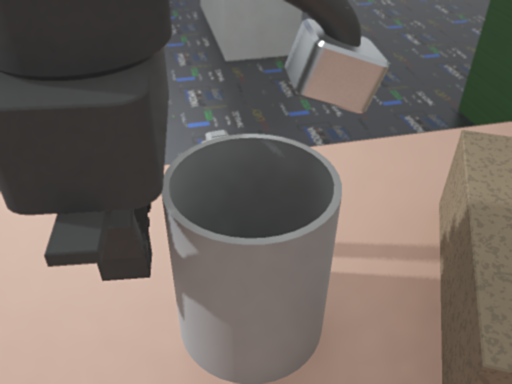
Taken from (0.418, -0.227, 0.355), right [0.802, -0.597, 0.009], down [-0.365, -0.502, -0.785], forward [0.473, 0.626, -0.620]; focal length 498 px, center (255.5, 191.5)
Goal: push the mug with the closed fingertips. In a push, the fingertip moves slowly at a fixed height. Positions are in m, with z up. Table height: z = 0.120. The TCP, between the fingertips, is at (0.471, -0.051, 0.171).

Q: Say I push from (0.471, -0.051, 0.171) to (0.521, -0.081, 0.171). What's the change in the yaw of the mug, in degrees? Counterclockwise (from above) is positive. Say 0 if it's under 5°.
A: 8
